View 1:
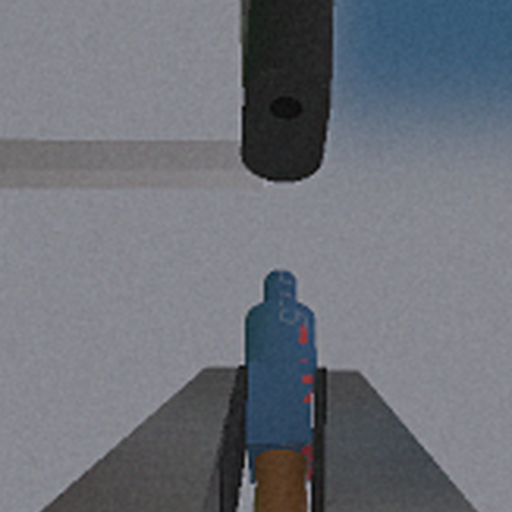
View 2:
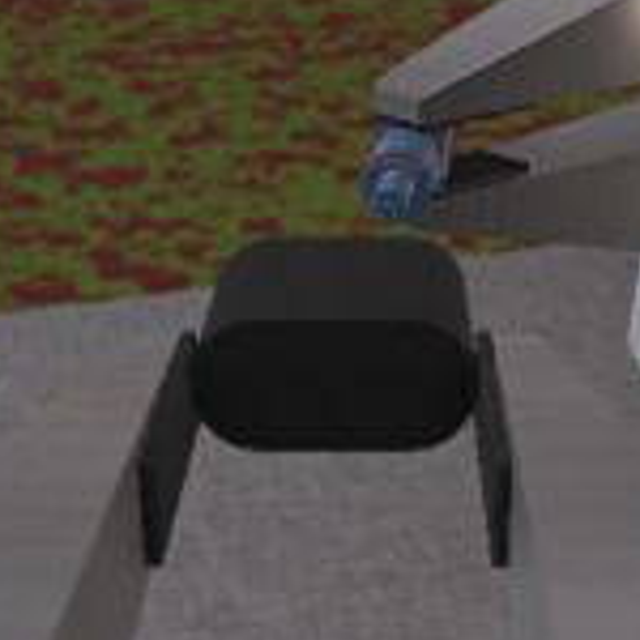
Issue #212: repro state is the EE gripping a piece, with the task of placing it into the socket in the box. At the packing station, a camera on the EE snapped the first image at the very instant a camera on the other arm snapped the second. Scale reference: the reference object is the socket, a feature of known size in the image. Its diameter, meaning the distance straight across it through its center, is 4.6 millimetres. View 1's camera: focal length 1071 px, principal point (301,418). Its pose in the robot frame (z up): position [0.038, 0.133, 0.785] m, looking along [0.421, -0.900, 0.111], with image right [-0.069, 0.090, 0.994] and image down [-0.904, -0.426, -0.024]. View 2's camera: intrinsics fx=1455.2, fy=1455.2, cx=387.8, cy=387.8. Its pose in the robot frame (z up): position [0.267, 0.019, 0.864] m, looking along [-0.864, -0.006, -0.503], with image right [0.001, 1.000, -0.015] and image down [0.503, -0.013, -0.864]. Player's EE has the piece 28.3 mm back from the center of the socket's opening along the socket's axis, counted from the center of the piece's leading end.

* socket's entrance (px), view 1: (286,108)
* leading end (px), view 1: (280,279)
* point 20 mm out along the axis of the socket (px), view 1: (281,226)
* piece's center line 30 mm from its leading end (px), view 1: (280,483)
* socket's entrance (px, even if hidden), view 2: (388,294)
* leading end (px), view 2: (388,205)
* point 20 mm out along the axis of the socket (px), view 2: (388,229)
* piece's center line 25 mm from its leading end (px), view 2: (415,142)
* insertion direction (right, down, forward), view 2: [0.00, 0.42, -0.91]
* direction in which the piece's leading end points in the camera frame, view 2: [-0.14, 0.44, -0.89]
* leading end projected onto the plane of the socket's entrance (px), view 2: (388,292)
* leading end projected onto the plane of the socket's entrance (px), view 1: (288,108)
